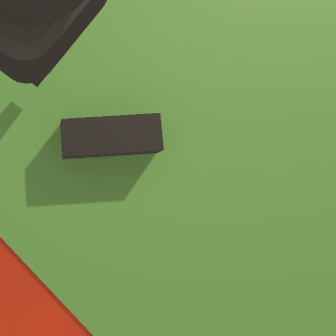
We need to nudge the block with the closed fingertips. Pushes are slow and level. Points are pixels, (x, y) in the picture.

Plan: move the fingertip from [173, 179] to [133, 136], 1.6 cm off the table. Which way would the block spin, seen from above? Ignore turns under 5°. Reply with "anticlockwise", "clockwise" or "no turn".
anticlockwise
